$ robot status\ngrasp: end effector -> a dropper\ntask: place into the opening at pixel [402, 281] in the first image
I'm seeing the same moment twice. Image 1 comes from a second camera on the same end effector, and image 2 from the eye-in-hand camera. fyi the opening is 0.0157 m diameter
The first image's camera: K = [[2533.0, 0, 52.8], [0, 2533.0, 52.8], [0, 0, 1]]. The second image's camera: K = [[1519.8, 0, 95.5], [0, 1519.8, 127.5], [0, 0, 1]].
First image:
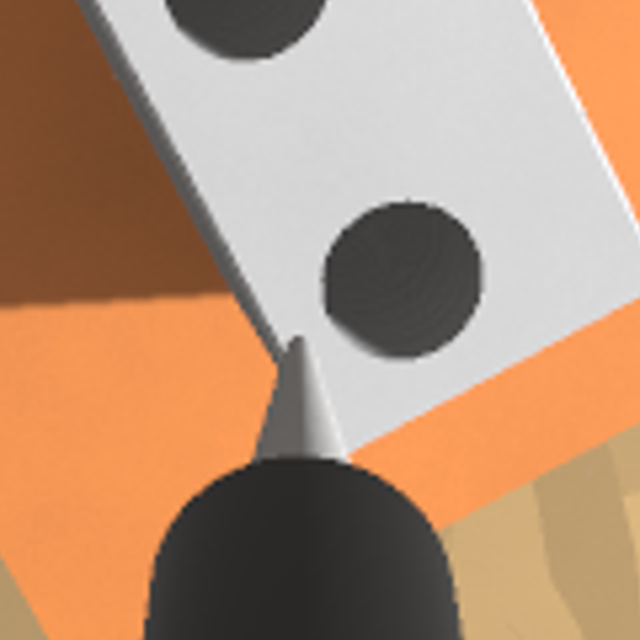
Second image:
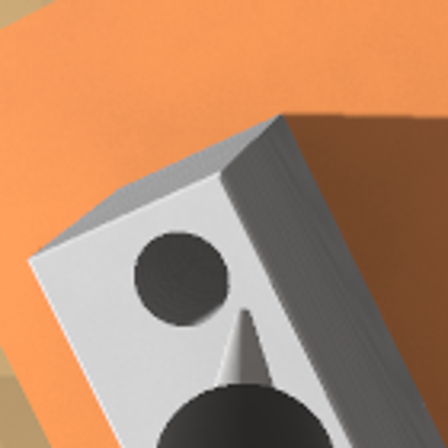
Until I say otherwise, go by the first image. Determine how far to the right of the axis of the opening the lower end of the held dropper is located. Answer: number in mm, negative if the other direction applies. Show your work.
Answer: Tip at [299, 349], opening at [402, 281]
Gap along the axis ≈ 17.5 mm
Pushed straight in, it lands at [261, 291]
Its miss has a component of 141.0 px to the left
Scale that way ≈ 10.39 px/mm
Offset = 141.0 / 10.39 = 13.6 mm
=> -13.6
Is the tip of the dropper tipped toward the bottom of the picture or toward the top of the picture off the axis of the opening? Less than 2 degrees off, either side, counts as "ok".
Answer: ok
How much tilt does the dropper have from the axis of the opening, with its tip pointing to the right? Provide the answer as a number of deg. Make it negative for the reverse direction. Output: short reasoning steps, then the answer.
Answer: Tip at [299, 349]
50 mm back along its center line: [301, 571]
If it were straight, that would be at [447, 576]
The difference has a component of 143.1 px to the left
At about 14.37 px/mm, that's 143.1 / 14.37 = 10.0 mm
Its back end leans asin(10.0 / 50) = 12° that way, so its tip points to the right
=> +12
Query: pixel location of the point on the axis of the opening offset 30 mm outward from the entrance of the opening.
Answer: [489, 384]
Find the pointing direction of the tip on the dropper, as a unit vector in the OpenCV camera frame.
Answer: [0.09, -0.19, 0.98]
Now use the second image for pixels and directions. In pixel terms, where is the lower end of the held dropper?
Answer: [243, 315]
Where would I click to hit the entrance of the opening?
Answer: [181, 279]
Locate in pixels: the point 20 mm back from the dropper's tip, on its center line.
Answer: [243, 362]
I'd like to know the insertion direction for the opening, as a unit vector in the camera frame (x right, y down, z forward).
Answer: [0.29, -0.17, 0.94]
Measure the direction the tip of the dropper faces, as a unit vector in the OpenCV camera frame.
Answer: [0.09, -0.19, 0.98]
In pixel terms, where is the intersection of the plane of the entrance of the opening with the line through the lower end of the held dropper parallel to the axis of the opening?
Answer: [265, 283]
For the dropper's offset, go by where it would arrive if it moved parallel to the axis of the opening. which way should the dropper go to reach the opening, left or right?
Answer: left
